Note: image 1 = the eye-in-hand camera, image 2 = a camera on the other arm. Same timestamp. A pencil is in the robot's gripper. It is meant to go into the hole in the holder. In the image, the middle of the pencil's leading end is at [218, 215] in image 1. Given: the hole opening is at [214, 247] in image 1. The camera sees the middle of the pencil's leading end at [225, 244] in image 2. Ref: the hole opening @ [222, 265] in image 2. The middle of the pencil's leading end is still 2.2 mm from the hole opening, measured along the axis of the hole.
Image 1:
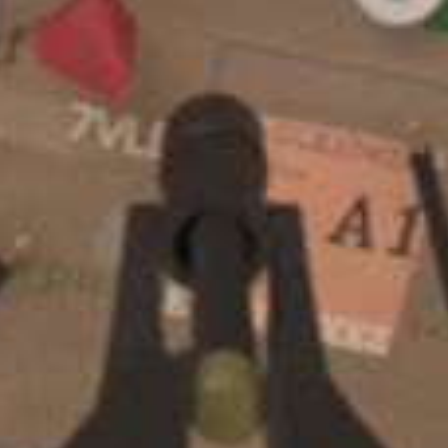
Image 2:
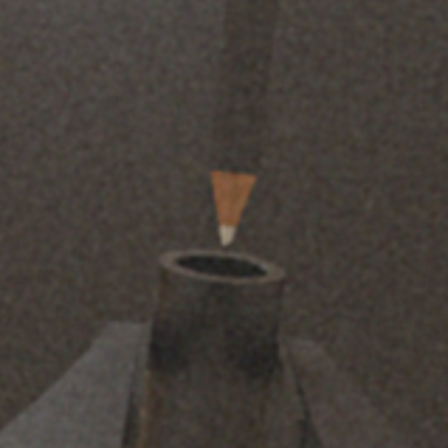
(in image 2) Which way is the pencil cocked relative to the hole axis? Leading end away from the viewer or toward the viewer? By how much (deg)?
8 degrees toward

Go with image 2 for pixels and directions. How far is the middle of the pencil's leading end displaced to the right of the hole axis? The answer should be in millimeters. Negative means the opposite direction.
+0.2

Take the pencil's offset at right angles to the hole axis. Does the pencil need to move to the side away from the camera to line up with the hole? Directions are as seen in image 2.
No

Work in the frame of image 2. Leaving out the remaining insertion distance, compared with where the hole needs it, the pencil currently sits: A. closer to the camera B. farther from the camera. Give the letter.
B
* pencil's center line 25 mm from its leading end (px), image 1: [219, 249]
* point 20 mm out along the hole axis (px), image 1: [215, 290]
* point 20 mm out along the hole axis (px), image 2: [234, 154]
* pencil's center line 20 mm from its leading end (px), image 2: [237, 136]
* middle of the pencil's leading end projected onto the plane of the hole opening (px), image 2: [224, 255]
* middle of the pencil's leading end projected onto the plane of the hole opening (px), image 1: [217, 211]
